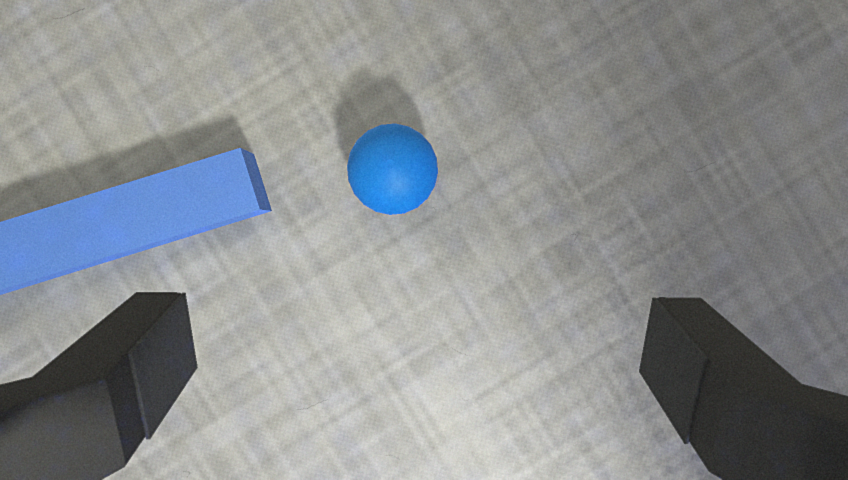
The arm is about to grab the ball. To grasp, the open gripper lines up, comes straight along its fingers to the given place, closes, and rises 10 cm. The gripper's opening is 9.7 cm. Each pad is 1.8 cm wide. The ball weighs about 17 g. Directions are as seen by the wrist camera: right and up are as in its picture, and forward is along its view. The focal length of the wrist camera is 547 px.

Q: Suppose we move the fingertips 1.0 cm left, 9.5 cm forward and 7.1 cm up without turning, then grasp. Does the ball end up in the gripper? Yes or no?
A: No
